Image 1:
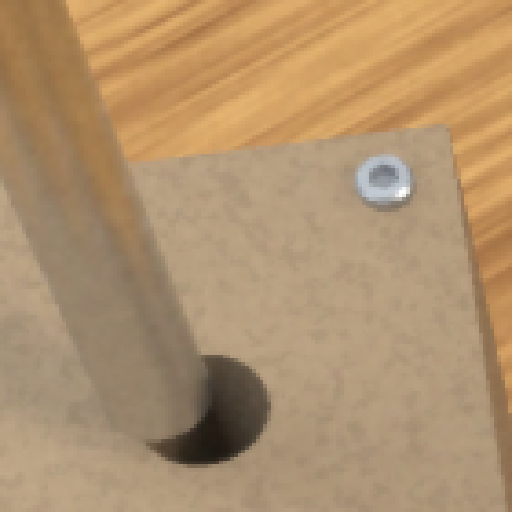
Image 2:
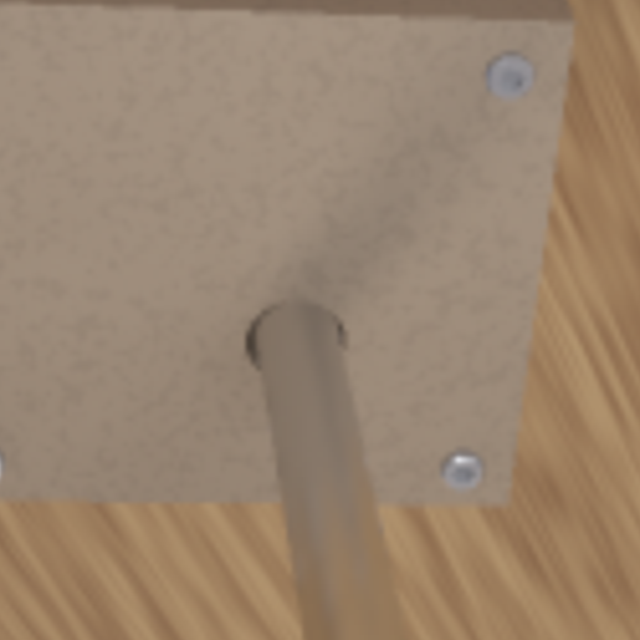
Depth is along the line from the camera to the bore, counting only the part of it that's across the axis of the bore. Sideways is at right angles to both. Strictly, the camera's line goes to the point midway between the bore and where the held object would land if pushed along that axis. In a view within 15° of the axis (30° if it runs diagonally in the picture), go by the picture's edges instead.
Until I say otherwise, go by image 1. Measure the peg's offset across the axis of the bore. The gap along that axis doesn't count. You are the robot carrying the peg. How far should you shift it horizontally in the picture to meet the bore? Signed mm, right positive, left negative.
+2.7 mm

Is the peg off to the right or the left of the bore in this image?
The left

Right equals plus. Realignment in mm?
2.7 mm

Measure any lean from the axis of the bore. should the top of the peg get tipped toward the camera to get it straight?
yes

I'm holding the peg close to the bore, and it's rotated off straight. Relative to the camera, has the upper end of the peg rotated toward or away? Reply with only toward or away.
away
